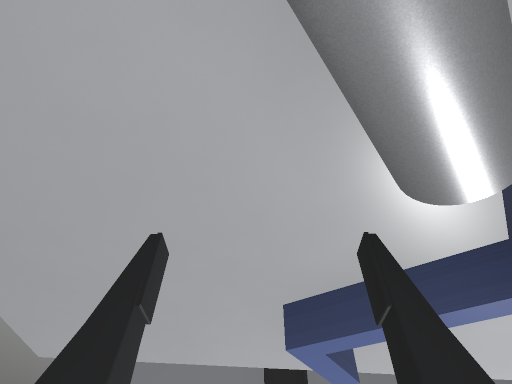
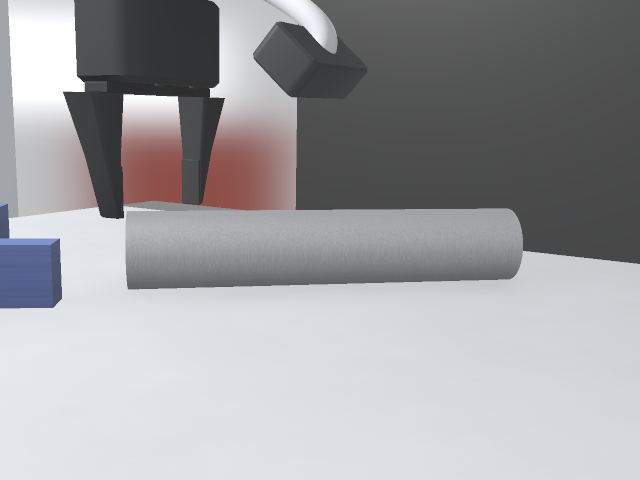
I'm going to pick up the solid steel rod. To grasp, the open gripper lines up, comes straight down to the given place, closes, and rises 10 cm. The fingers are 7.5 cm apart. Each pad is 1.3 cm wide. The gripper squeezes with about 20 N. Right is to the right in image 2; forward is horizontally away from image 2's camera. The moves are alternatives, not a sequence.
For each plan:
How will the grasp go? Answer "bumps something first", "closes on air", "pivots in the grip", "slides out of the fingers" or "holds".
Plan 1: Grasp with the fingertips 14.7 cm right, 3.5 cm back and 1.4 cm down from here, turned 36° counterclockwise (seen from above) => pivots in the grip
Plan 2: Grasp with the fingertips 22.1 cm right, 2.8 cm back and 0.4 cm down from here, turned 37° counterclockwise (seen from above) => closes on air
